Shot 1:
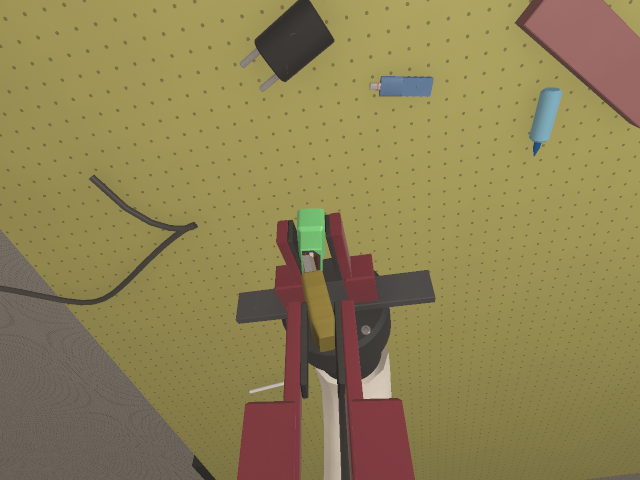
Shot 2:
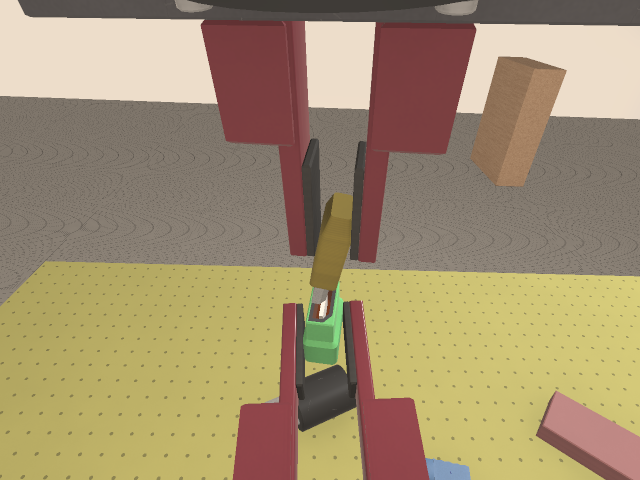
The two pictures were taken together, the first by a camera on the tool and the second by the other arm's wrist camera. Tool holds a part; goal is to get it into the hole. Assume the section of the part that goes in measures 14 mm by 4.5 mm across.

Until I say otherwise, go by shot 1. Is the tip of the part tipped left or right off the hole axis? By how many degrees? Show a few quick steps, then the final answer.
Tip at (308, 265)
30 mm back along its center line: (323, 329)
If it were straight, that would be at (308, 331)
The difference has a component of 15.1 px right
At about 2.81 px/mm, that's 15.1 / 2.81 = 5.4 mm
Its rear end leans asin(5.4 / 30) = 10° that way, so its tip points left
Answer: left, 10°
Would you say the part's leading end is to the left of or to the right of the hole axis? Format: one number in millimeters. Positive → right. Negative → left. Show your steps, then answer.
Tip at (308, 265), hole at (311, 263)
Gap along the axis ≈ 3.2 mm
Pushed straight in, it lands at (308, 259)
Its miss has a component of 3.3 px left
Scale that way ≈ 2.39 px/mm
Offset = 3.3 / 2.39 = 1.4 mm
Answer: -1.4
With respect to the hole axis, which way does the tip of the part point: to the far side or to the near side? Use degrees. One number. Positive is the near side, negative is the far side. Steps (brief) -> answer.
Tip at (308, 265)
30 mm back along its center line: (323, 329)
If it were straight, that would be at (308, 331)
The difference has a component of 0.6 px to the near side
At about 1.38 px/mm, that's 0.6 / 1.38 = 0.4 mm
Its rear end leans asin(0.4 / 30) = 1° that way, so its tip points to the far side
Answer: -1
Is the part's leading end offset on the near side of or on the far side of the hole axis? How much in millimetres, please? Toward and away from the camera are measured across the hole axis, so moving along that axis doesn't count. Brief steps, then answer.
Shot 1: tip at (308, 265), hole at (311, 263)
Shot 2: tip at (320, 287), hole at (323, 300)
Let g be the gap along the axis, d the offset away from shot 1's camera, and s the offset to the right in shot 1
s ≈ -1.4 mm
In shot 1 it looks 0.7 mm out along the axis: 0.78 g + 0.62 d = 0.7
In shot 2 it looks 4.3 mm out along the axis: 0.59 g - 0.79 d - 0.15 s = 4.3
Solving: g = 3.1 mm, d = -2.8 mm
Answer: near side, 2.8 mm
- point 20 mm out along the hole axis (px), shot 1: (312, 304)
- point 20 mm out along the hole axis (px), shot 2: (322, 259)
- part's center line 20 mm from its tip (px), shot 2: (331, 246)
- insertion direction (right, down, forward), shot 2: [0.02, 0.71, 0.70]
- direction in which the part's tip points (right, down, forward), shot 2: [-0.15, 0.69, 0.71]
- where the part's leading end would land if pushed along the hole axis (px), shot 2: (320, 293)
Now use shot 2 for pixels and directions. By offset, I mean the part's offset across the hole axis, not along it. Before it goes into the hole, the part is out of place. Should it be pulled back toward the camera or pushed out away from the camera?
Pulled back
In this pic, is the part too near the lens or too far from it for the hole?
Too far
